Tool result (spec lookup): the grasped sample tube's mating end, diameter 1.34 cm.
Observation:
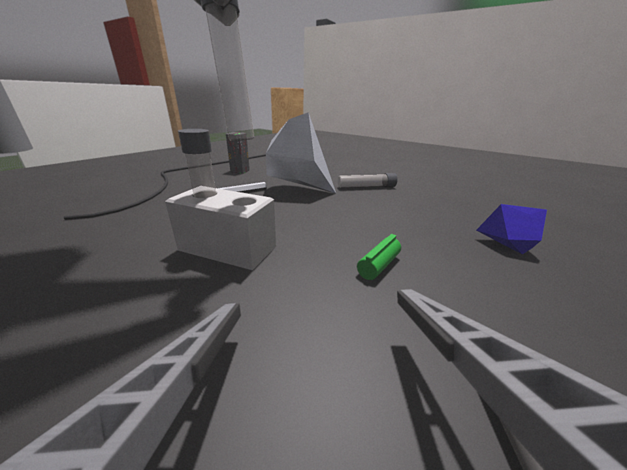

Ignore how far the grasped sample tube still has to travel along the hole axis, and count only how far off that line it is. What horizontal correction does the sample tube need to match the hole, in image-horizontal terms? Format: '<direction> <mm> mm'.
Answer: left 2.1 mm
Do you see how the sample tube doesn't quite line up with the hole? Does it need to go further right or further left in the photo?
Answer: It needs to go further left.
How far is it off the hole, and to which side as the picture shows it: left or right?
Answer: 2.1 mm to the right
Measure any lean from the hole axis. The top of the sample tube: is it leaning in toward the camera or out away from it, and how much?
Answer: Out away from the camera, 6 degrees
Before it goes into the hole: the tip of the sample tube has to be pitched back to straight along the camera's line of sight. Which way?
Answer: Away from the lens
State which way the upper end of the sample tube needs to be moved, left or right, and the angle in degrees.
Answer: Right, 4 degrees
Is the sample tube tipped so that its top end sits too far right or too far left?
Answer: left
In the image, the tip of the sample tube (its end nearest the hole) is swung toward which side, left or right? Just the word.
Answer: right
